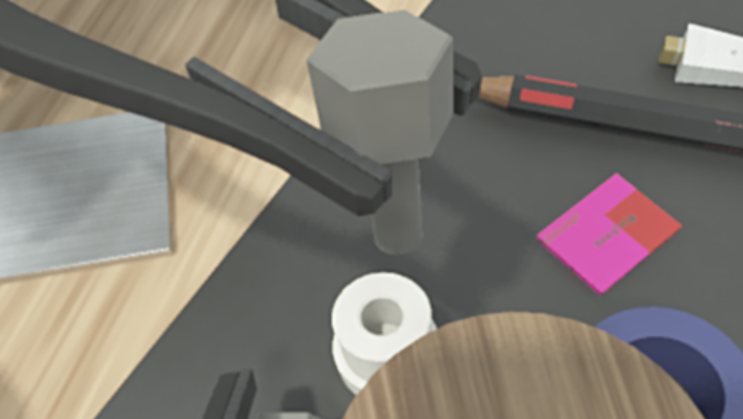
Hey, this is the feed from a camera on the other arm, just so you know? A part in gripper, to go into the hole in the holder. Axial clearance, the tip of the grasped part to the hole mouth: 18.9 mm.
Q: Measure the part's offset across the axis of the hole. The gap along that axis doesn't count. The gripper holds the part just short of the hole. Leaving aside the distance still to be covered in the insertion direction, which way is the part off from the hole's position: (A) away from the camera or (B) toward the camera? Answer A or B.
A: A
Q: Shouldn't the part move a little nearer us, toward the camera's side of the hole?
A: Yes
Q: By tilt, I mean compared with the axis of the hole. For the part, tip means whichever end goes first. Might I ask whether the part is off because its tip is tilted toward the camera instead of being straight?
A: Yes
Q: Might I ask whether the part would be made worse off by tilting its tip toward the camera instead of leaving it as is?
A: Yes
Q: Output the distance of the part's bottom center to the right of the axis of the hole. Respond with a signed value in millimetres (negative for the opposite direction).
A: +5.4
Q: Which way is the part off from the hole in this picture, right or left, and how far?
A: Right, 5.4 mm
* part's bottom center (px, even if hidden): (398, 240)
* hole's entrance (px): (381, 315)
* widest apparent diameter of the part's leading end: 38 px
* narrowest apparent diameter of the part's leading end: 27 px
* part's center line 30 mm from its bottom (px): (385, 102)
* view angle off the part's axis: 45°
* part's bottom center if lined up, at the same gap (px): (374, 269)
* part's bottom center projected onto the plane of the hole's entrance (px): (402, 288)
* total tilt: 11°
